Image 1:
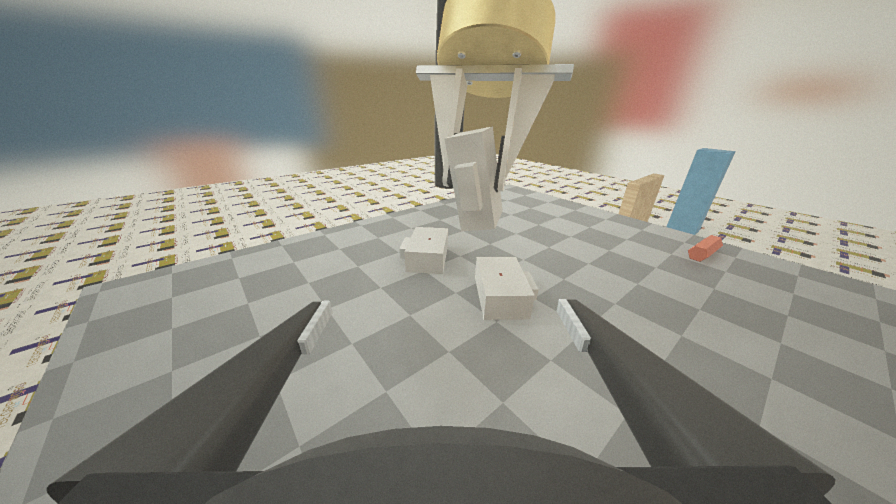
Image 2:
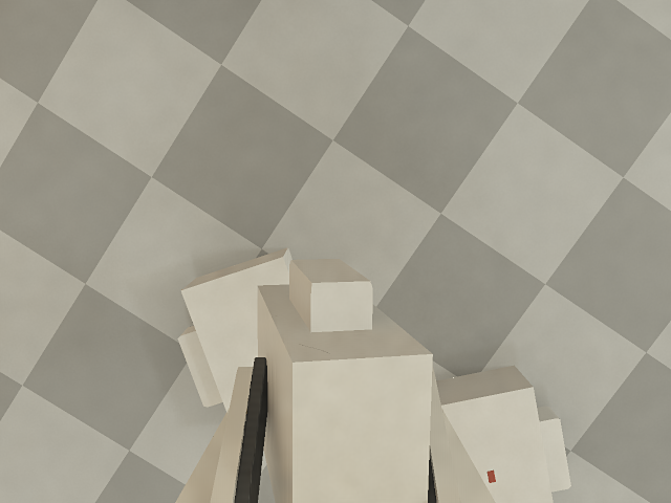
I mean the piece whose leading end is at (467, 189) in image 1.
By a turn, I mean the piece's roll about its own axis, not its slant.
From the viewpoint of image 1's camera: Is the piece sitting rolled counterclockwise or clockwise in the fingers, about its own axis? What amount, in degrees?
12° counterclockwise
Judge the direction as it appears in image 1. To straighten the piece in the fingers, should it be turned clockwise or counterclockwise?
clockwise
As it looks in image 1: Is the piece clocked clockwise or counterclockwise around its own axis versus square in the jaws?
counterclockwise
